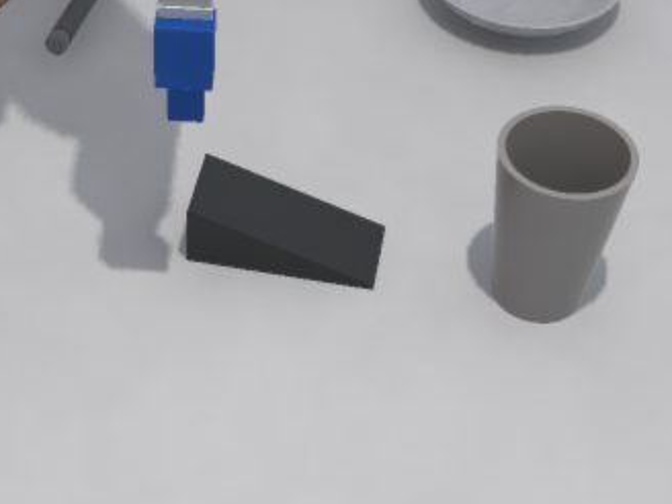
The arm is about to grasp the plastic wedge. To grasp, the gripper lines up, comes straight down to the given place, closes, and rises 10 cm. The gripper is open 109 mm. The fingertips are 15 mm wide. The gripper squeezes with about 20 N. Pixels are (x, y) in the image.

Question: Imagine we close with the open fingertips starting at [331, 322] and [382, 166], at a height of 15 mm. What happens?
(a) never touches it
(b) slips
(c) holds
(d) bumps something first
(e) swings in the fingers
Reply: a
